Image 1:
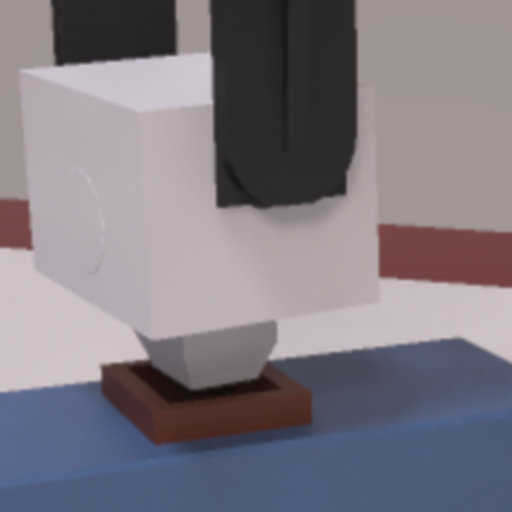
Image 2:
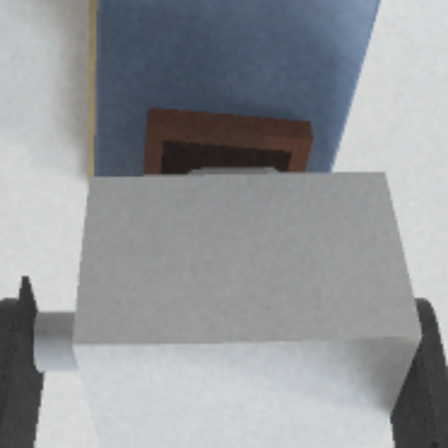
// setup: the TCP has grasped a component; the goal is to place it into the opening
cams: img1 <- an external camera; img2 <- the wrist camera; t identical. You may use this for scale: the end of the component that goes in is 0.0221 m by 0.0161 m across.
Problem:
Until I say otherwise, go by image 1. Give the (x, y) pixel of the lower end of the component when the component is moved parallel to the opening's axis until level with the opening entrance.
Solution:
(205, 381)
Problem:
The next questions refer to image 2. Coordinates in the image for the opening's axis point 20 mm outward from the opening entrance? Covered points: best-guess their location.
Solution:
(223, 258)
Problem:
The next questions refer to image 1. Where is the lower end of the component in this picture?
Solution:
(204, 372)
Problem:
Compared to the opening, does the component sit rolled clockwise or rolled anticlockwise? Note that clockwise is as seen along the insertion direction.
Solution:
Anticlockwise
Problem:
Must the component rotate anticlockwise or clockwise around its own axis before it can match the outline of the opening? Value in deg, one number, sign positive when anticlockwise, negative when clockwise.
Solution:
-6.4
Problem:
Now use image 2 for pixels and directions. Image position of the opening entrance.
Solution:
(222, 181)
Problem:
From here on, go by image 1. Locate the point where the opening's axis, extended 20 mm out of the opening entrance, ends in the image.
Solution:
(197, 258)
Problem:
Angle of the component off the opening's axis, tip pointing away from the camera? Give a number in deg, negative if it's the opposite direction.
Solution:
2.0
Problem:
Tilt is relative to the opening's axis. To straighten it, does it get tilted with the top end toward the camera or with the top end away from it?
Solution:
Top away
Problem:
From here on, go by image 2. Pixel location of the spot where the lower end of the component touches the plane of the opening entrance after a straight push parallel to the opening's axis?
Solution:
(232, 182)
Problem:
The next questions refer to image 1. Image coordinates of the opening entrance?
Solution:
(202, 377)
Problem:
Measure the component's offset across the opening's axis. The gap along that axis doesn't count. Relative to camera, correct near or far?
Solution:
Far
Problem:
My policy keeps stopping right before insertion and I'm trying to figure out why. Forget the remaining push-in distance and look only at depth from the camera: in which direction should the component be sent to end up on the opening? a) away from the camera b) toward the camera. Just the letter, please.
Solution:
a
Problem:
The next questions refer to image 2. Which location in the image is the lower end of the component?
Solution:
(232, 188)
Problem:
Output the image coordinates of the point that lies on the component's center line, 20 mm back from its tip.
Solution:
(237, 267)
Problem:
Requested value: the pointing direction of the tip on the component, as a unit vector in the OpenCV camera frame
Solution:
[-0.03, -0.73, 0.69]
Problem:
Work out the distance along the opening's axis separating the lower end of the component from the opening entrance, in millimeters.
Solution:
1.5 mm
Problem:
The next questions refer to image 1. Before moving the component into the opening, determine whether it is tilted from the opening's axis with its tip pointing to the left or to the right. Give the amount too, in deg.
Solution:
Right, 0.6 degrees
